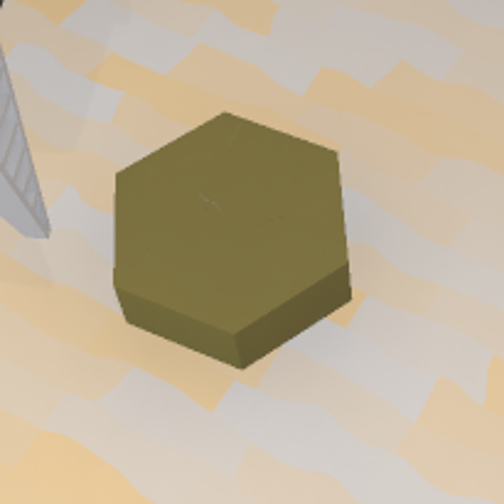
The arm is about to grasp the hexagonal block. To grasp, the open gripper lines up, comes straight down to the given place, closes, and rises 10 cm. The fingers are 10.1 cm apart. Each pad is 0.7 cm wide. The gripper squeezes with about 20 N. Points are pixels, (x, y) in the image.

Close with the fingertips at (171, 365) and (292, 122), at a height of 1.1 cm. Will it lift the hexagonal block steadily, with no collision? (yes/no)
yes
